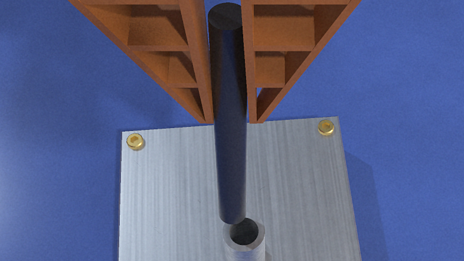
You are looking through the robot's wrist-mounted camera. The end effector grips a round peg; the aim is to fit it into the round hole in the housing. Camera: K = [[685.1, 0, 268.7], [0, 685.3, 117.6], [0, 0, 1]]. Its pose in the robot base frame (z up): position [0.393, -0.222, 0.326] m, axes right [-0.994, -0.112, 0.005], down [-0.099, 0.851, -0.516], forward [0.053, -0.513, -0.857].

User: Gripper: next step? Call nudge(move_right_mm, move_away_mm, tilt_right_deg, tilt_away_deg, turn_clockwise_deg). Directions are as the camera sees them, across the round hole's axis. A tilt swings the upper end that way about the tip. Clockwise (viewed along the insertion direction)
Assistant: nudge(2.5, -3.1, -2, -7, 0)

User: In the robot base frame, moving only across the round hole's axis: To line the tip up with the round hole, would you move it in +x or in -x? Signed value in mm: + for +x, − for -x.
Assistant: -3.1

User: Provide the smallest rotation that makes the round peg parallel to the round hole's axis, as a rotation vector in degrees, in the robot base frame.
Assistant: [-7, 1, 0]

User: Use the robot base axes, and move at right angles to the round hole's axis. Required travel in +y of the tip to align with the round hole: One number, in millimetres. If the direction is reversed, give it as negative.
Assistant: +2.5

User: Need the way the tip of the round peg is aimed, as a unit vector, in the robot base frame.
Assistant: [0.01, 0.13, -0.99]

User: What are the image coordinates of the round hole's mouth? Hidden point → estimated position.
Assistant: (243, 231)

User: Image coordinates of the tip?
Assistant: (232, 212)

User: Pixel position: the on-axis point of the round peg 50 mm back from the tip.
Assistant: (229, 83)

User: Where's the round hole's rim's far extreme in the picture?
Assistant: (242, 217)

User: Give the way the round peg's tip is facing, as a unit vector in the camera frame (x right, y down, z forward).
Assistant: [-0.03, 0.62, 0.78]

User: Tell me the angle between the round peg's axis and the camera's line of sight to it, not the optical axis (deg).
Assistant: 30.6°

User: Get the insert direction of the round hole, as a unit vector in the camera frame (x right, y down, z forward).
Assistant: [-0.01, 0.52, 0.86]

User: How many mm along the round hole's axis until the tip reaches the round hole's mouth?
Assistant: 5.8 mm

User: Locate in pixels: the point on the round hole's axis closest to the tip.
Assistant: (243, 222)

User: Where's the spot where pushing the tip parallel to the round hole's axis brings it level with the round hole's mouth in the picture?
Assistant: (233, 221)
